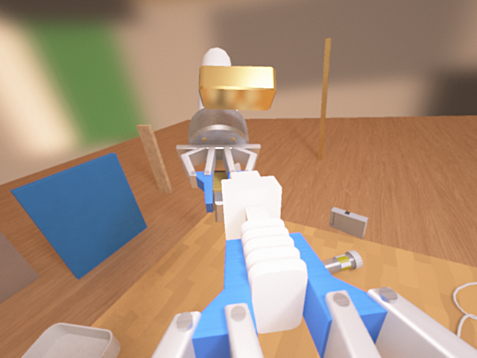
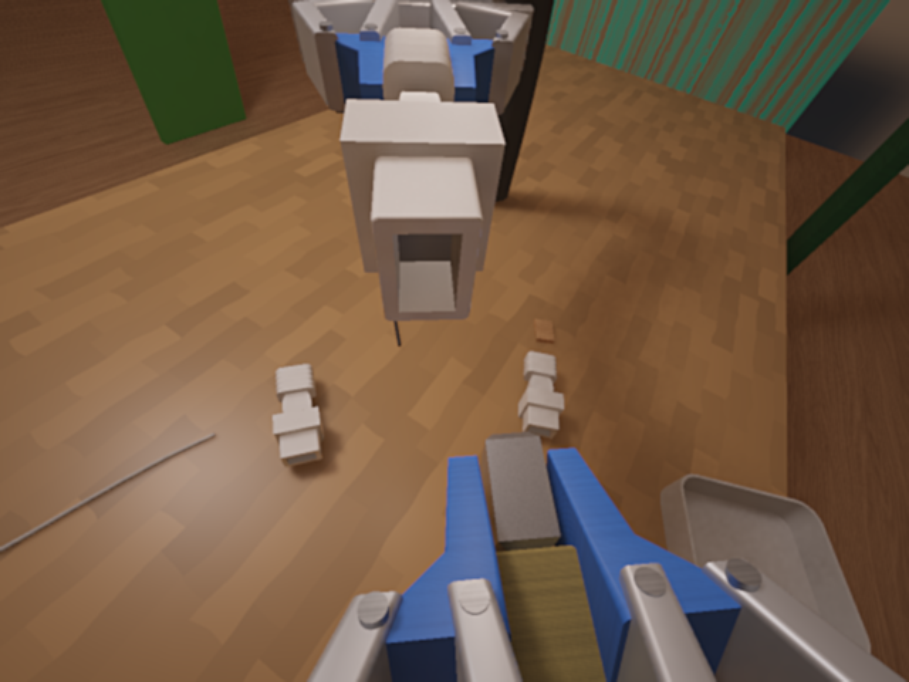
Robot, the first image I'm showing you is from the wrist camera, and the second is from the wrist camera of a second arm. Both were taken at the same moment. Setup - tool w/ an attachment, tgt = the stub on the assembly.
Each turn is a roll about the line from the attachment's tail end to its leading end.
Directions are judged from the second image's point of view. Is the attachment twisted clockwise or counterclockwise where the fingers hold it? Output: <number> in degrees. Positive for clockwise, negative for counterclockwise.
0.0
